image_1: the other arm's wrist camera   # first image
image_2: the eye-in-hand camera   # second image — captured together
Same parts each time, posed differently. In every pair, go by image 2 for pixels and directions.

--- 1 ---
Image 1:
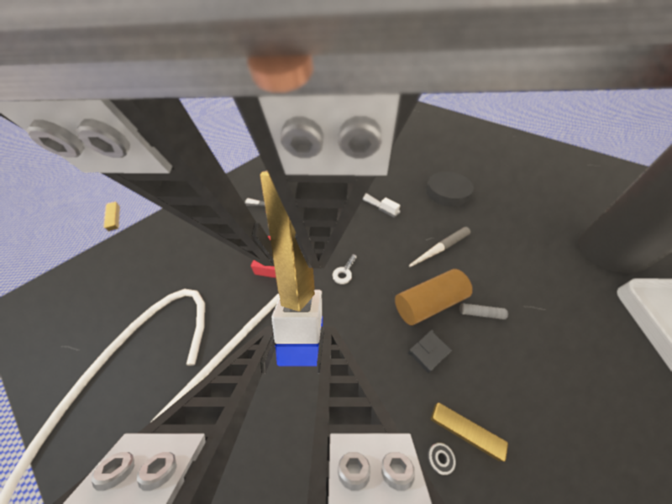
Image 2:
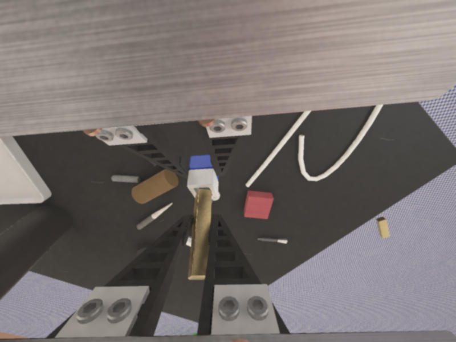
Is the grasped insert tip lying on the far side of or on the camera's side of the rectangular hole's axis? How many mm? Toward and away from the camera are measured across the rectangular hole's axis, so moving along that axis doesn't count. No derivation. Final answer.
0 mm
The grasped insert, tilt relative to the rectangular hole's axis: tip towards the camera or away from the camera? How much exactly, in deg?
5° away

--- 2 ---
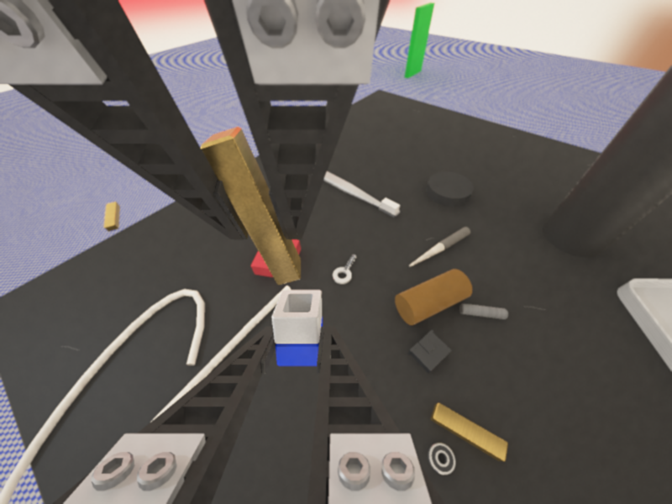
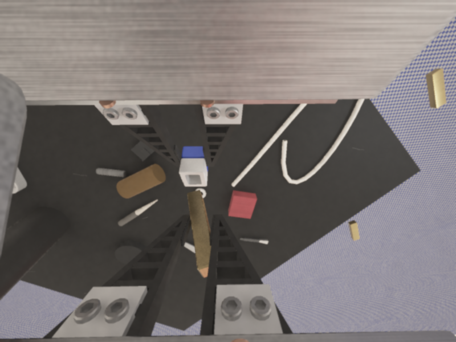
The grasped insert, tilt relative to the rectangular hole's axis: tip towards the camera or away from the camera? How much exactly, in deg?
19° away

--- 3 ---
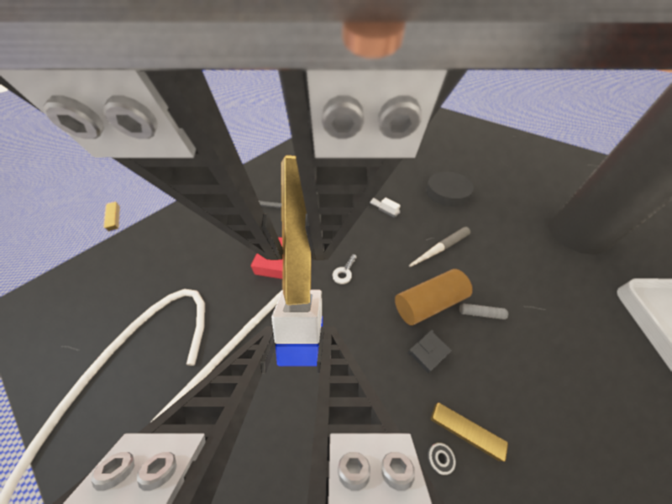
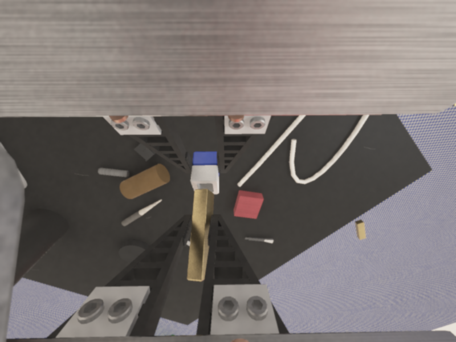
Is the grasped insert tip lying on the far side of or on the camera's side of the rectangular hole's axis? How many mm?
4 mm to the camera's side
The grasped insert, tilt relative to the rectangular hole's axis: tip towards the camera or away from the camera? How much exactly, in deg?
11° towards

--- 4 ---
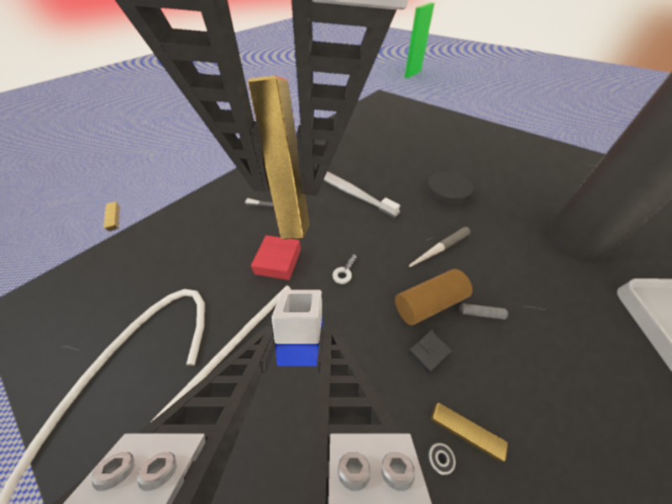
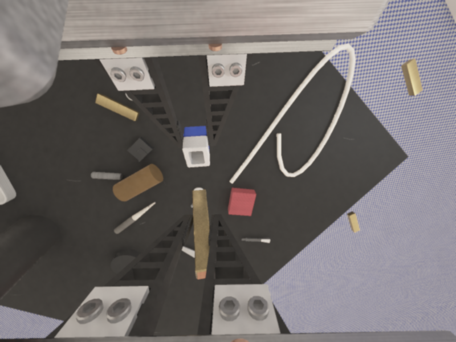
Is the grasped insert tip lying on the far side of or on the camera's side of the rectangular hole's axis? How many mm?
9 mm to the far side
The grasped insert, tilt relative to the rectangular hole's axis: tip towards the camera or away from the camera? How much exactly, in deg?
8° away

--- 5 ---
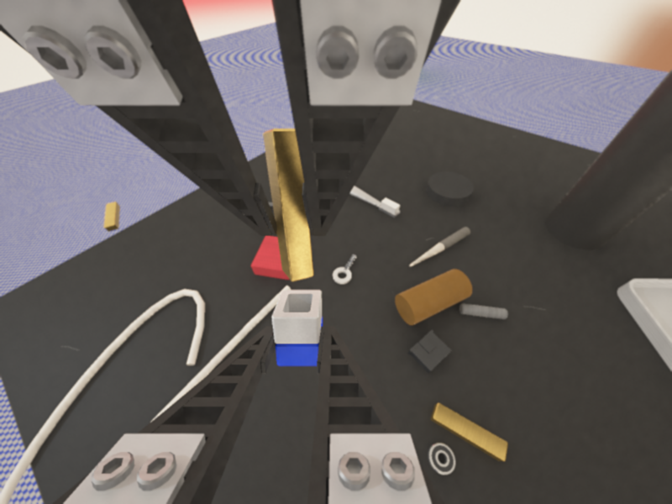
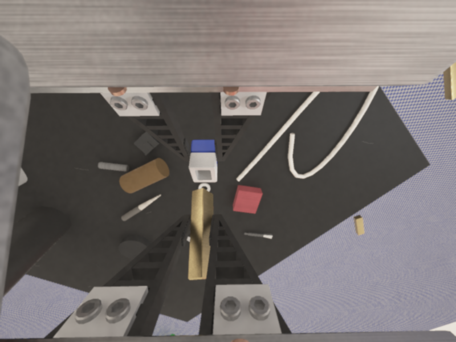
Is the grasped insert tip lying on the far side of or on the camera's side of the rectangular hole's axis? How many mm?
2 mm to the far side
